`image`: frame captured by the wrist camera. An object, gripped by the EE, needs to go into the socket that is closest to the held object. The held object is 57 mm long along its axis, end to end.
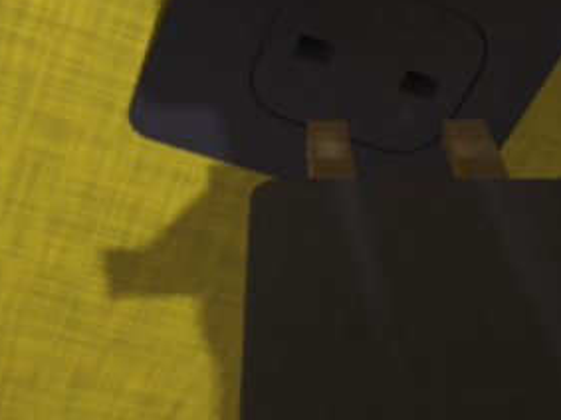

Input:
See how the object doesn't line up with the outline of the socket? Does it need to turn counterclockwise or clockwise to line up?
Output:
clockwise
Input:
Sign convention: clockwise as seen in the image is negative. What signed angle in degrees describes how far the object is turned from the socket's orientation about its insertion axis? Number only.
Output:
23
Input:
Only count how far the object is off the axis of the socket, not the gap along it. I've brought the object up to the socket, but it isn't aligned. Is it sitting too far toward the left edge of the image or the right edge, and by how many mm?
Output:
The right edge, 1 mm
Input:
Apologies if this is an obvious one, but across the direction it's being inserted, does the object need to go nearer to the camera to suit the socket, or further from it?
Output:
nearer
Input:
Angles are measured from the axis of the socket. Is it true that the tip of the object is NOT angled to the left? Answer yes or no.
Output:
yes
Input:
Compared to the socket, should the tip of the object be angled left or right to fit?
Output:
Left.
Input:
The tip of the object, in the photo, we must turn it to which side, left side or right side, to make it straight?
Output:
left
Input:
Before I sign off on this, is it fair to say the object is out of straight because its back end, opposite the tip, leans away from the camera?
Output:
Yes
